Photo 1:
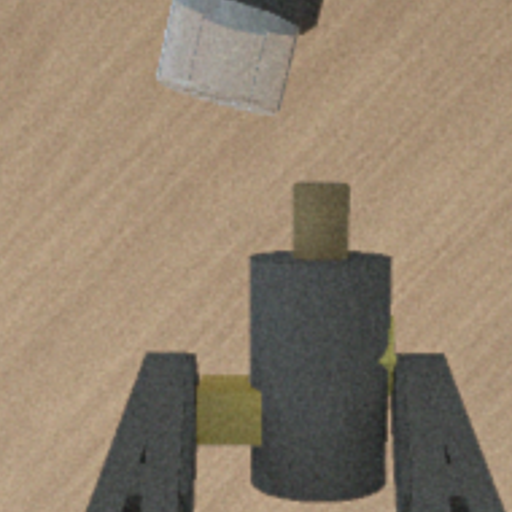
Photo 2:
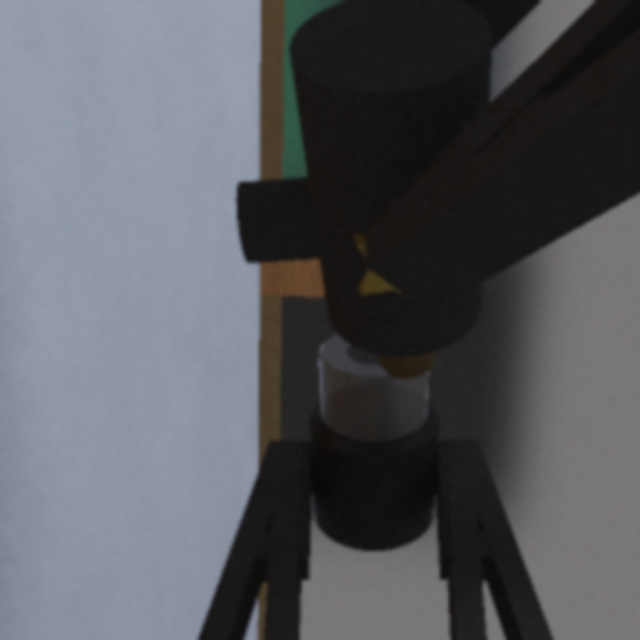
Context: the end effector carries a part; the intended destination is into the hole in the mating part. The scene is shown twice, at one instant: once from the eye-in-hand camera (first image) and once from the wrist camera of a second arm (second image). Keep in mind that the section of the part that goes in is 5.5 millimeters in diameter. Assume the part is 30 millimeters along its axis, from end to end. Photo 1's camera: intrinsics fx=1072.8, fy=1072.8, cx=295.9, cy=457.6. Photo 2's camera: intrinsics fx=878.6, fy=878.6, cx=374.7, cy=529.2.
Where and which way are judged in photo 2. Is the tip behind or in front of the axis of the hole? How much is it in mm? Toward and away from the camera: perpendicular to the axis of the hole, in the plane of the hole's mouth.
12 mm in front
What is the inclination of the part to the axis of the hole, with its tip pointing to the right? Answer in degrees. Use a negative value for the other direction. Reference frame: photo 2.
3.9
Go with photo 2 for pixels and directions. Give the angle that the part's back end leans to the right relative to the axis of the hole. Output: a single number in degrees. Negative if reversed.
-3.9
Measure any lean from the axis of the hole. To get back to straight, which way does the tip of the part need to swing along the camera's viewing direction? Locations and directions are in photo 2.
Toward the camera
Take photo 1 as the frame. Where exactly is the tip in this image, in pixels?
(321,183)
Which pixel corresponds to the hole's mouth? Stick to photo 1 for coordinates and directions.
(217,99)
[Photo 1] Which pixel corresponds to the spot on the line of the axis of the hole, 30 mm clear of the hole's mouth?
(149,395)
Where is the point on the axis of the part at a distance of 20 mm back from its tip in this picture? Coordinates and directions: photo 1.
(319,386)
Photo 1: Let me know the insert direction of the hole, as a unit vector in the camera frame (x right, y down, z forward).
[0.25, -0.95, -0.21]
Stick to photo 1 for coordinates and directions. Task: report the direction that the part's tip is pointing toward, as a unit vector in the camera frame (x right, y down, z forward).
[0.00, -0.96, -0.29]
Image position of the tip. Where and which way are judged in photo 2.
(407,359)
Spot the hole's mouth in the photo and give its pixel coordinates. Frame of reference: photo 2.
(374,350)
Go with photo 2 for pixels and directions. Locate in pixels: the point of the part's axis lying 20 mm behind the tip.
(397,171)
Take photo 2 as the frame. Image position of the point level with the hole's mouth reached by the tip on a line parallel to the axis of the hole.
(405,406)
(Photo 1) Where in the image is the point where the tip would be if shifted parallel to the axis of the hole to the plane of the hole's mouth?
(335,127)
